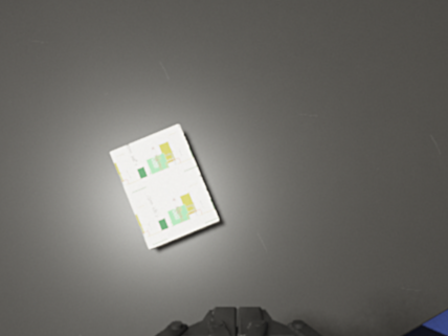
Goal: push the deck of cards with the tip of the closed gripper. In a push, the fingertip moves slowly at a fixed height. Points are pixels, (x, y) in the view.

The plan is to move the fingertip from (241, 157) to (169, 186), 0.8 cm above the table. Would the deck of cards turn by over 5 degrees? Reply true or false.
false
